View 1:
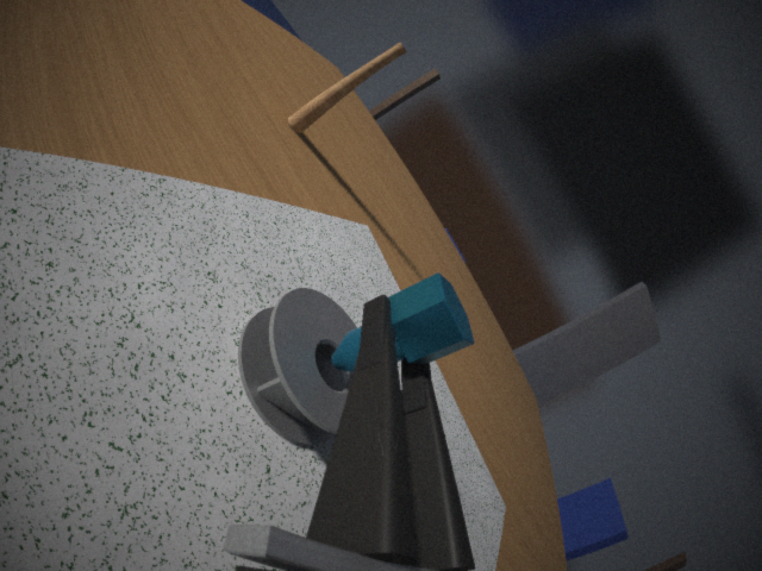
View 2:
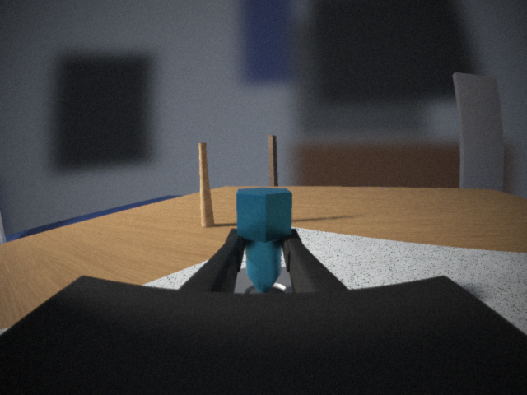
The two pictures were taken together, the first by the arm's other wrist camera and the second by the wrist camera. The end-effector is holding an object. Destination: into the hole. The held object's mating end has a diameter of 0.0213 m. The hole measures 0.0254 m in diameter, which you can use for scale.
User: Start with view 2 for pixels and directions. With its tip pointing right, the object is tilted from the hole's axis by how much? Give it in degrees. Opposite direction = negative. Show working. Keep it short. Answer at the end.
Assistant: Tip at (263, 289)
50 mm back along its center line: (263, 212)
If it were straight, that would be at (259, 212)
The difference has a component of 3.8 px right
At about 1.76 px/mm, that's 3.8 / 1.76 = 2.2 mm
Its tail end leans asin(2.2 / 50) = 3° that way, so its tip points left
Answer: -3
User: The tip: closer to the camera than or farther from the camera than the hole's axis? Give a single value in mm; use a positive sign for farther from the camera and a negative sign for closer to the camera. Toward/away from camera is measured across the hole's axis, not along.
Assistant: 0.0
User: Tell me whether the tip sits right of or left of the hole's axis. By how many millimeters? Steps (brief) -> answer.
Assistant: Tip at (263, 289), hole at (266, 292)
Gap along the axis ≈ 2.5 mm
Pushed straight in, it lands at (263, 293)
Its miss has a component of 2.7 px left
Scale that way ≈ 1.58 px/mm
Offset = 2.7 / 1.58 = 1.7 mm
Answer: Left, 1.7 mm
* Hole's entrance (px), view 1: (335, 365)
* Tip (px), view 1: (336, 362)
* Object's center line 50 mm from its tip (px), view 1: (430, 321)
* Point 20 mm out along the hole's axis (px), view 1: (368, 350)
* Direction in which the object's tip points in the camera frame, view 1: [-0.84, 0.43, 0.34]
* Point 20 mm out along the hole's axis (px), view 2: (265, 264)
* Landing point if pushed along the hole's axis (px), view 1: (332, 363)
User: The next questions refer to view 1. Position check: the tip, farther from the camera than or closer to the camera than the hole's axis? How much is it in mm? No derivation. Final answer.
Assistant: Closer, 1.1 mm
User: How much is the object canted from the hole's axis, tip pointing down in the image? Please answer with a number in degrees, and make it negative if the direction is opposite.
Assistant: -2
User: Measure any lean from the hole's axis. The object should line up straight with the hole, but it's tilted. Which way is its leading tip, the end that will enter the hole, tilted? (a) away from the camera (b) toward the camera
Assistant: b
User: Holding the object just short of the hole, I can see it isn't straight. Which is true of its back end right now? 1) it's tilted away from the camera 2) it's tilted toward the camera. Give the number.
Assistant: 1
